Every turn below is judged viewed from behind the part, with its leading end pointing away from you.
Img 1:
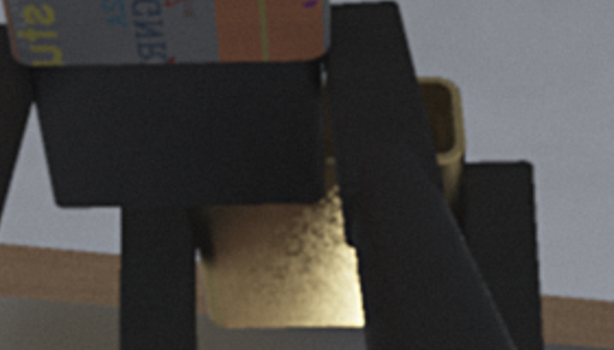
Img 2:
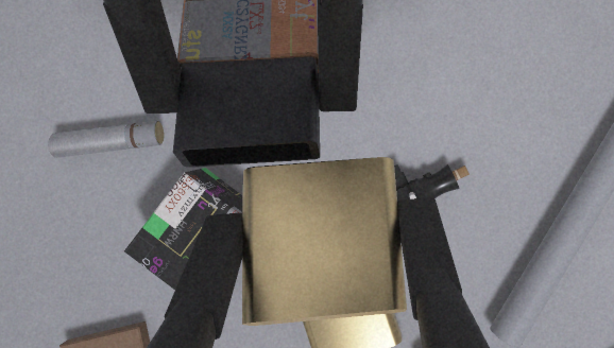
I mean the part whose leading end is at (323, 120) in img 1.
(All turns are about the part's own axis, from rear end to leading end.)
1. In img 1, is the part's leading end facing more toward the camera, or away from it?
toward
